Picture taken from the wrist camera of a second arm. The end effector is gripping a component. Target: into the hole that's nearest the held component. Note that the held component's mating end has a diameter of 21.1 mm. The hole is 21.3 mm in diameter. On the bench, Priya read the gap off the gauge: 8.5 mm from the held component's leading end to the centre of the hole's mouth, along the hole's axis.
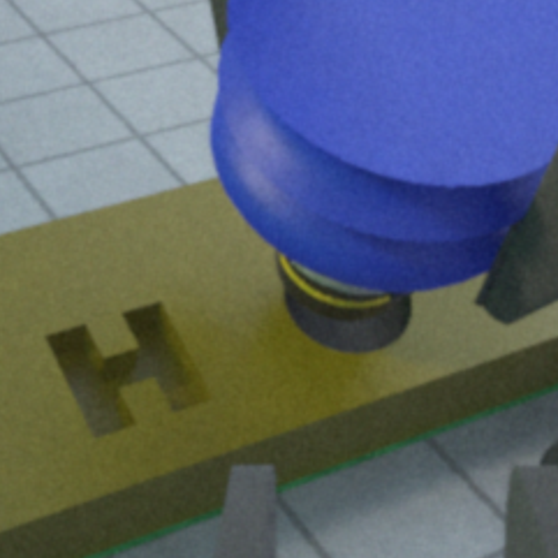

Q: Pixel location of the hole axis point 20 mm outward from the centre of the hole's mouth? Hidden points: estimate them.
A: (375, 219)
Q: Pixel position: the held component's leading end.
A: (340, 268)
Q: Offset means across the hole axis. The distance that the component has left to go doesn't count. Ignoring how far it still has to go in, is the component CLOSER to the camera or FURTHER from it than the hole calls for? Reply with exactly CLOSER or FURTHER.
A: CLOSER
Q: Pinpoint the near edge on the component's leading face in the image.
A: (323, 316)
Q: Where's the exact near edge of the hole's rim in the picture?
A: (331, 349)
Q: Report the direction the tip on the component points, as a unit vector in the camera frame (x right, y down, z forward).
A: [-0.20, 0.50, 0.85]
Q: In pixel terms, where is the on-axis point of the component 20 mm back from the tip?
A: (368, 183)
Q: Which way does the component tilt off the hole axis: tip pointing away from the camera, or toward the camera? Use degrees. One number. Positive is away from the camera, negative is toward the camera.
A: 0
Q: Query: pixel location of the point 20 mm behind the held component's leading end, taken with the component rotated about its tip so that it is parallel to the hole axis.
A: (368, 183)
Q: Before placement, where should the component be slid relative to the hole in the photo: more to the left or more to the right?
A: It should be slid more to the right.
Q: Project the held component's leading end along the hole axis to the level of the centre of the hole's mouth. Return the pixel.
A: (330, 300)
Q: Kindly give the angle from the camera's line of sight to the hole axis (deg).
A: 38
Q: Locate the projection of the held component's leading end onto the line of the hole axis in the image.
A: (359, 266)
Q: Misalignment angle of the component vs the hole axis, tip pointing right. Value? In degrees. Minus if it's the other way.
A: 0
